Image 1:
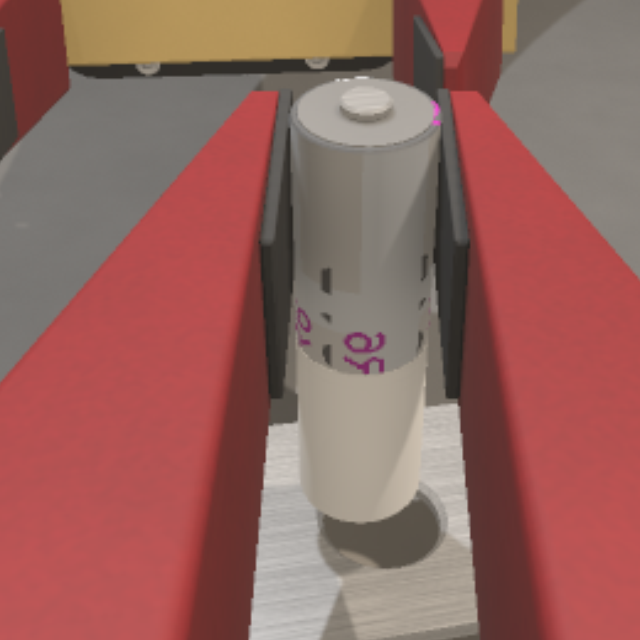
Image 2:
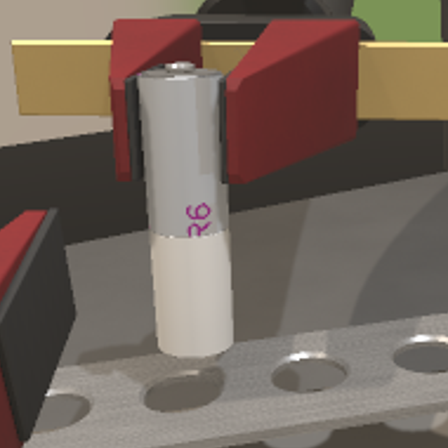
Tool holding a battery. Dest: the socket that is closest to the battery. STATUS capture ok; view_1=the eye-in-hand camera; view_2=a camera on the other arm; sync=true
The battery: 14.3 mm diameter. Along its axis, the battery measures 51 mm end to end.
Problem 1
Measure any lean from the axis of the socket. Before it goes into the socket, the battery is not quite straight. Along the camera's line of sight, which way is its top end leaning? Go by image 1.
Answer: Toward the camera
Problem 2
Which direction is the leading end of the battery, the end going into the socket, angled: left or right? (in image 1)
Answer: right
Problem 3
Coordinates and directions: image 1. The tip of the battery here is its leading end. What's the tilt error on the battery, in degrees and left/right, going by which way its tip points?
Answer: 3° right
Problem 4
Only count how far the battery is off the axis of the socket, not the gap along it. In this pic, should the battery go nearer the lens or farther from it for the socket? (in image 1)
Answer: Farther
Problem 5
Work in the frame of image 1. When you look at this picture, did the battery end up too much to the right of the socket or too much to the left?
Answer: left
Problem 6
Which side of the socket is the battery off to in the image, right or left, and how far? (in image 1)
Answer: Left, 3.2 mm
